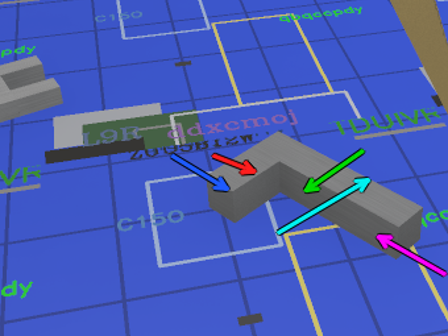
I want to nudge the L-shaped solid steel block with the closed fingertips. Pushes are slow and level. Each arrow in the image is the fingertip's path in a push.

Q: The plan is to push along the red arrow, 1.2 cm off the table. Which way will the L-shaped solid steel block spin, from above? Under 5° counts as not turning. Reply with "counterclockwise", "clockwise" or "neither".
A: neither
